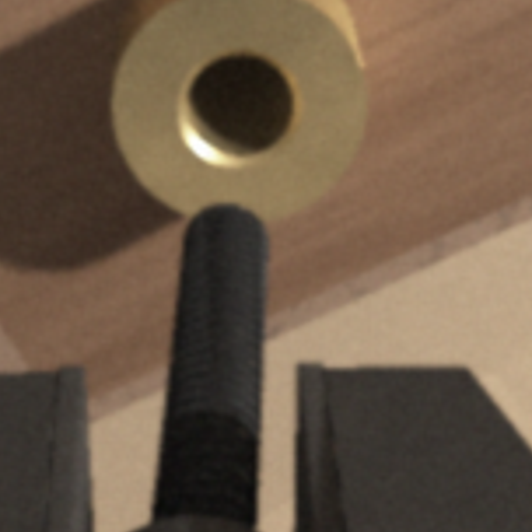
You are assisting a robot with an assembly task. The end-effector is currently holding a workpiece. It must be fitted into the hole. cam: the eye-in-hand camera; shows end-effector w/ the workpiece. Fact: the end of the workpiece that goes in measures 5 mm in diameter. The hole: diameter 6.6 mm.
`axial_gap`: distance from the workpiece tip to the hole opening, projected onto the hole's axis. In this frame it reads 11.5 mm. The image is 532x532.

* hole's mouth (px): (240, 109)
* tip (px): (226, 240)
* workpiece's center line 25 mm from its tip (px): (206, 496)
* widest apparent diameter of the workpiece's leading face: 86 px
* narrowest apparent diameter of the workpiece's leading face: 77 px
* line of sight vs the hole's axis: 23°
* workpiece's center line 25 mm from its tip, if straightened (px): (239, 490)
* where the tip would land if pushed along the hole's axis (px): (221, 153)

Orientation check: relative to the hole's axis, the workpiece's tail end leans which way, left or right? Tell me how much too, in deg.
left, 4°

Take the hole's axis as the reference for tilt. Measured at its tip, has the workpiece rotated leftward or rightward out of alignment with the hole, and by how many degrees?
Rightward, 4°

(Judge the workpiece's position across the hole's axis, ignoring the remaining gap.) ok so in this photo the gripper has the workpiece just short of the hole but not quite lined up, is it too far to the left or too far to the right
too far to the left

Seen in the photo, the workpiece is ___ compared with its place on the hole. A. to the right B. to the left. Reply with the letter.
B

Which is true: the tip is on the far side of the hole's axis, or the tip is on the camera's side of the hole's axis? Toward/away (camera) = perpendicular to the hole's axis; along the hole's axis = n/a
far side

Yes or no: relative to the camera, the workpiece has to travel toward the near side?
Yes
